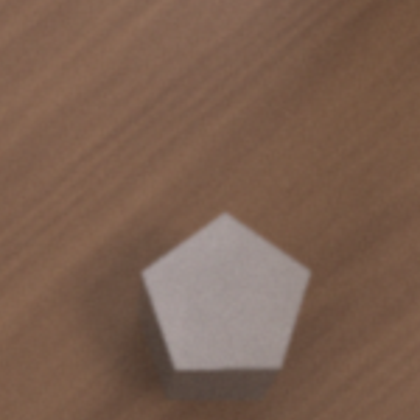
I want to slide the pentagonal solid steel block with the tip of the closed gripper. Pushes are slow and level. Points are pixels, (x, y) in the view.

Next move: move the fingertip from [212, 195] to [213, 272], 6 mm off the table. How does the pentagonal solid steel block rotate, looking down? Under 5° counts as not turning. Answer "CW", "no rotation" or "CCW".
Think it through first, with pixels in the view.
In the view, it goes mostly down.
The center of mass is at [219, 318]. Projected to the push's height, it's at [215, 330].
The push's line passes through the center of mass.
Pushing down, through the center of mass, slides it with almost no turn.
Answer: no rotation
